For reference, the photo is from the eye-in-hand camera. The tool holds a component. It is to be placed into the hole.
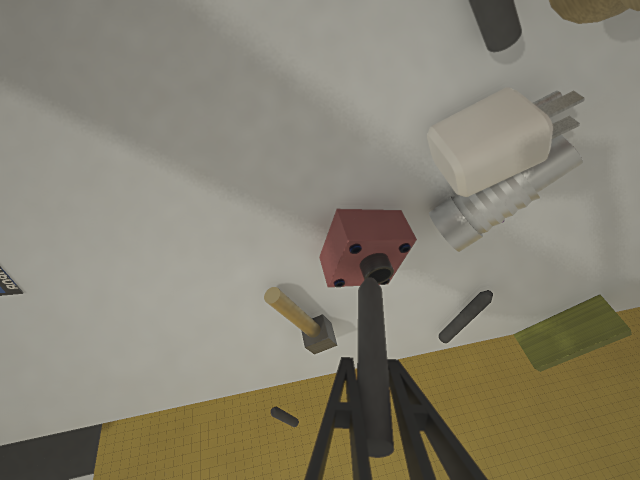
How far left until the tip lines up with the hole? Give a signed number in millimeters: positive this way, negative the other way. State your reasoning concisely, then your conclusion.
Tip at (369, 281), hole at (379, 276)
Gap along the axis ≈ 3.6 mm
Pushed straight in, it lands at (367, 276)
Its miss has a component of 11.0 px left
Scale that way ≈ 1.89 px/mm
Offset = 11.0 / 1.89 = 5.8 mm
So: -5.8
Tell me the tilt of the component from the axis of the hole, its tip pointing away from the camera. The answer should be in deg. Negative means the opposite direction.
+22
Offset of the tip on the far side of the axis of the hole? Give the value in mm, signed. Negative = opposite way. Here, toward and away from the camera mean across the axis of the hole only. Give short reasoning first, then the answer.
Tip at (369, 281), hole at (379, 276)
Gap along the axis ≈ 3.6 mm
Pushed straight in, it lands at (367, 276)
Its miss has a component of 3.8 px closer to the camera
Scale that way ≈ 0.97 px/mm
Offset = 3.8 / 0.97 = 3.9 mm
So: -3.9
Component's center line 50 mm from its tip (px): (372, 362)
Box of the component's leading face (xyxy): [363, 277, 375, 286]
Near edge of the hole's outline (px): (377, 270)
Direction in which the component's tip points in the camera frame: [0.10, -0.54, 0.83]
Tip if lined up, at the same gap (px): (381, 281)
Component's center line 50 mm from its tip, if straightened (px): (405, 377)
